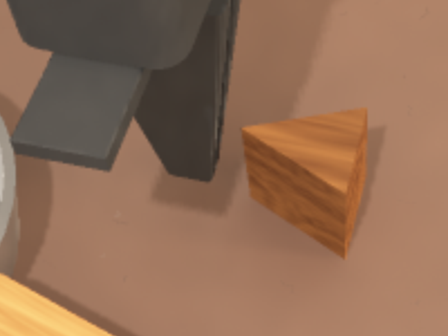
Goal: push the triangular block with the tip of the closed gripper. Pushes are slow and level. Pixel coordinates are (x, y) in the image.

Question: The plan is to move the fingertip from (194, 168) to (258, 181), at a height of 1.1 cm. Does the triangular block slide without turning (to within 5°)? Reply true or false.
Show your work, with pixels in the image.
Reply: In the image, it goes mostly right.
The center of mass is at (319, 177). Projected to the push's height, it's at (319, 192).
The push's line passes through the center of mass.
Pushing right, through the center of mass, slides it with almost no turn.
Answer: true
